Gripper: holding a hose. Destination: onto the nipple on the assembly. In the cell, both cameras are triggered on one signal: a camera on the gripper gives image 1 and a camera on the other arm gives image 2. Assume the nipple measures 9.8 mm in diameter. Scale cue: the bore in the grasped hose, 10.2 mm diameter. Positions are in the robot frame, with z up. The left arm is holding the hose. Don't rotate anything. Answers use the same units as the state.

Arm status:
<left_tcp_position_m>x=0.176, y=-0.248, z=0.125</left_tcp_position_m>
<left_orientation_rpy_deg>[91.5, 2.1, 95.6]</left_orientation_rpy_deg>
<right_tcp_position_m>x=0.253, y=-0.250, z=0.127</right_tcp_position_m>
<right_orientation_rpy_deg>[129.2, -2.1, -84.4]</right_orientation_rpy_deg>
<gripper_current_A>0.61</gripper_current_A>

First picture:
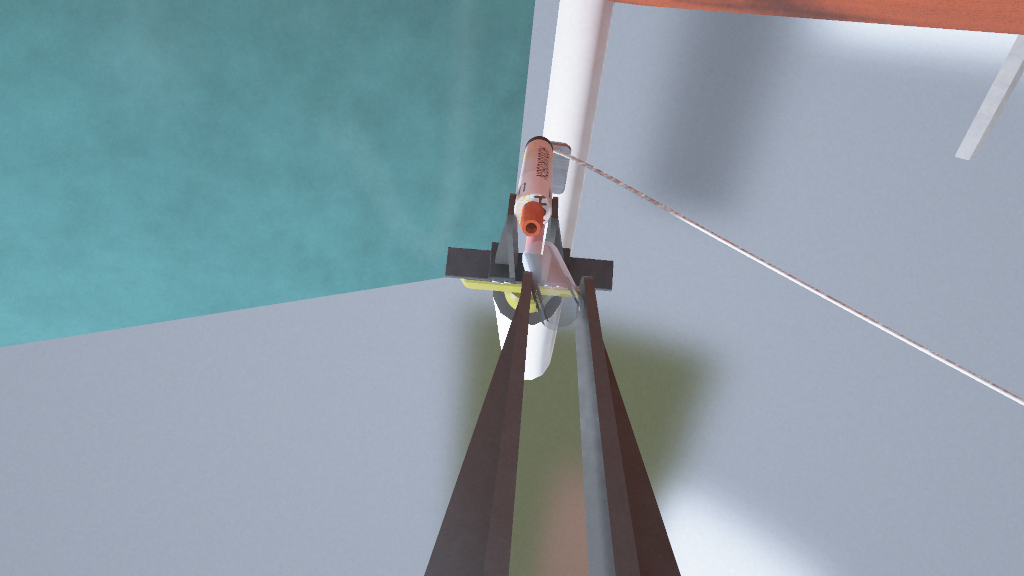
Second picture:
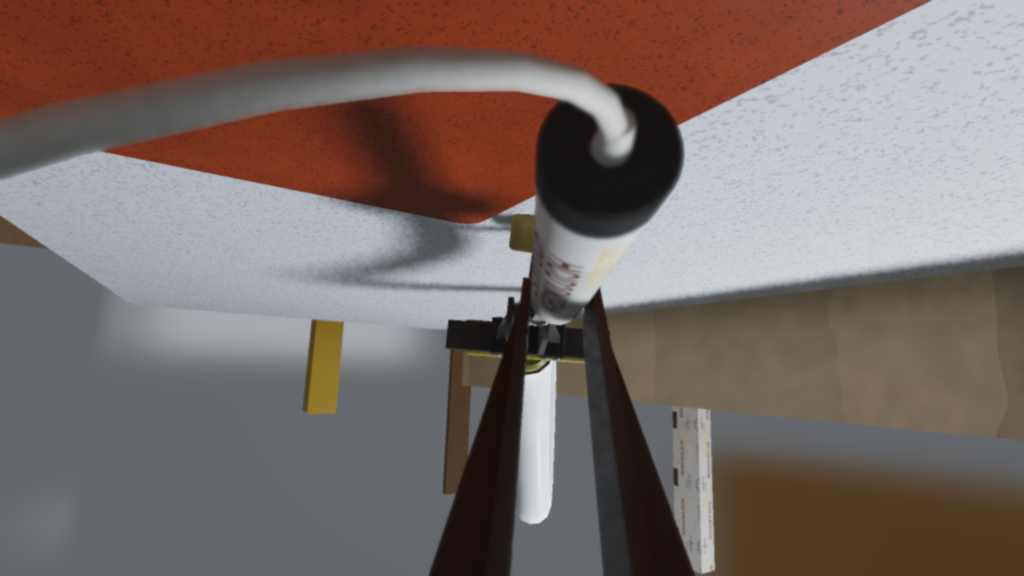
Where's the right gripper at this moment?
x=0.253, y=-0.250, z=0.127
